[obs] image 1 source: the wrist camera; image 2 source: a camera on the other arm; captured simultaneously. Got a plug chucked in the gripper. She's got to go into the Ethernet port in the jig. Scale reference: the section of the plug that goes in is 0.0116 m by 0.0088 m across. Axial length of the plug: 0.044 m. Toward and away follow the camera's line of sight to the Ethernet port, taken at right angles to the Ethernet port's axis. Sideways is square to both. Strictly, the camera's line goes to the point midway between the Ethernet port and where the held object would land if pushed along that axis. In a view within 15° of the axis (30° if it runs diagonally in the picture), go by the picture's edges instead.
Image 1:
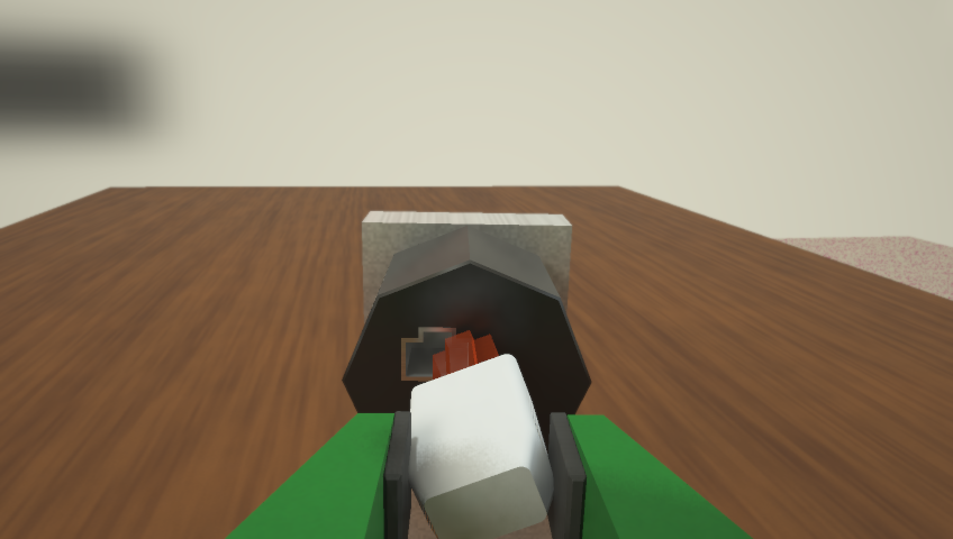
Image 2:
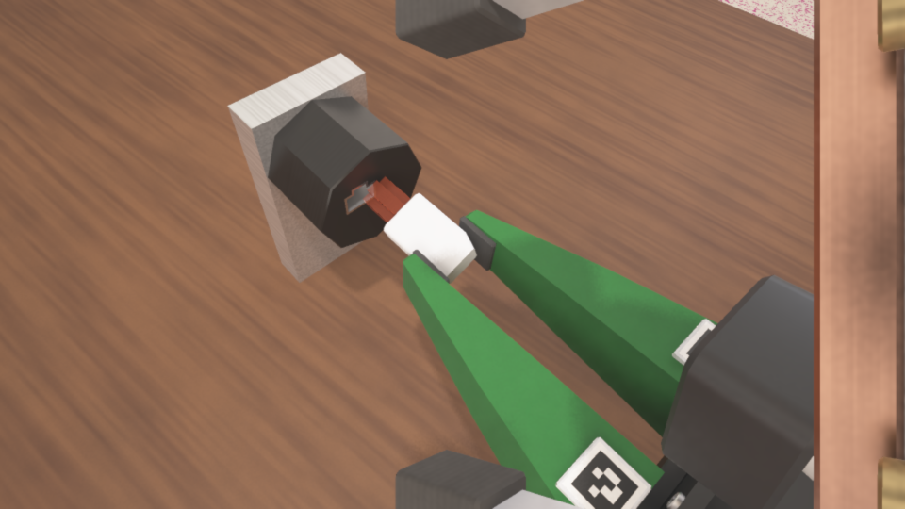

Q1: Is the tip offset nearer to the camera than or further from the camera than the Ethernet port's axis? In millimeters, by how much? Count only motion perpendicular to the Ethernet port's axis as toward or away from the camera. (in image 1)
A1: nearer, 1.1 mm
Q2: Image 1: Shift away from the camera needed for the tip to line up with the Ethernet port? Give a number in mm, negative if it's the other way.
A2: +1.1
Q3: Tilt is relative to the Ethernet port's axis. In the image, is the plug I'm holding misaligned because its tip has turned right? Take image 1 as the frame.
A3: No
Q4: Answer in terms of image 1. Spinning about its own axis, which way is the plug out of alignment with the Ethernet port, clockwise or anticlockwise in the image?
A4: It's out anticlockwise.
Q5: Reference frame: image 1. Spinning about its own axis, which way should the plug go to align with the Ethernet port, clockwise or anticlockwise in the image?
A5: It should go clockwise.
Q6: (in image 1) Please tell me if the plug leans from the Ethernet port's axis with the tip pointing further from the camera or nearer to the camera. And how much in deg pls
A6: nearer, 3 deg
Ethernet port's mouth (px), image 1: x=437, y=359
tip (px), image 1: x=467, y=358
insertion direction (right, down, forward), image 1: [-0.03, -0.25, 0.97]
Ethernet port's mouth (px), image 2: x=360, y=197
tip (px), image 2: x=376, y=191
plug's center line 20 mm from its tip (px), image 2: x=413, y=224
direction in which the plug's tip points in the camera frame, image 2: [-0.71, -0.62, 0.32]
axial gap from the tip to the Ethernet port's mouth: 1.8 mm
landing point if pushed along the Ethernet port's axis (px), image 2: x=373, y=188
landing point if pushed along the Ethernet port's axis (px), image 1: x=467, y=355
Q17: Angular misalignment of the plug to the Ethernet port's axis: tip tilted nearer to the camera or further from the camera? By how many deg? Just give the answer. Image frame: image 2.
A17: nearer, 4 deg
